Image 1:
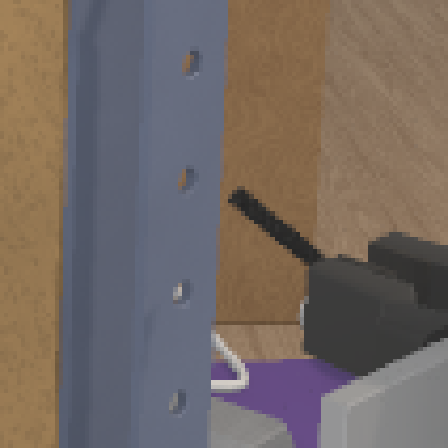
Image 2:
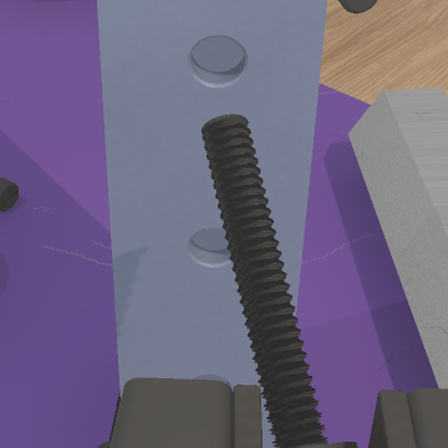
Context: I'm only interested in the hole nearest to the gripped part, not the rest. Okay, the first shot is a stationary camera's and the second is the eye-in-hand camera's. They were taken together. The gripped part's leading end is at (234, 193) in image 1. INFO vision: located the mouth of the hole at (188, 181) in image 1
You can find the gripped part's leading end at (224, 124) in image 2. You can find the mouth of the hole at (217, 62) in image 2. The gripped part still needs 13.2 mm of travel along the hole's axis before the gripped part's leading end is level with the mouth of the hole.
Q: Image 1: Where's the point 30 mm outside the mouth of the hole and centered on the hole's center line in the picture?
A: (291, 215)

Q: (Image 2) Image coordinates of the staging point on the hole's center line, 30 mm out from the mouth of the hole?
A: (214, 235)

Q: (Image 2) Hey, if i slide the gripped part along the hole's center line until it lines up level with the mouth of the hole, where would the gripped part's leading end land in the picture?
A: (224, 59)

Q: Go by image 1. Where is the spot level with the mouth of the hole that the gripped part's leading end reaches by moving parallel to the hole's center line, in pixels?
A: (190, 179)

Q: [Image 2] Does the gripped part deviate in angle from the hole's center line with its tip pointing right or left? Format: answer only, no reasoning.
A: left

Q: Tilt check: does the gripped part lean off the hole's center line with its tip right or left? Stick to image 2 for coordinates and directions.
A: left

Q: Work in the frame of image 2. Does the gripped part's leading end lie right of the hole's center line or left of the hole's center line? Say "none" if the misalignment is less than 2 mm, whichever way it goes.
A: none

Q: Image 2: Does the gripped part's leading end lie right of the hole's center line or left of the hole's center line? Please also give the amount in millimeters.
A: right, 0.7 mm

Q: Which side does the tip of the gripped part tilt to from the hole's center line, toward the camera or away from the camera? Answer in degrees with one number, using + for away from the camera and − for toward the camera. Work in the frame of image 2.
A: -30

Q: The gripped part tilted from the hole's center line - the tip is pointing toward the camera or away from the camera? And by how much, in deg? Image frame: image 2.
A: toward, 30 deg

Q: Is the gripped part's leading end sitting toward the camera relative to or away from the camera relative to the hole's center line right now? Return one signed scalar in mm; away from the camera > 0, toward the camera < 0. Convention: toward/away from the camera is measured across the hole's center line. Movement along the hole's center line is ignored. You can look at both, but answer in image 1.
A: 0.5
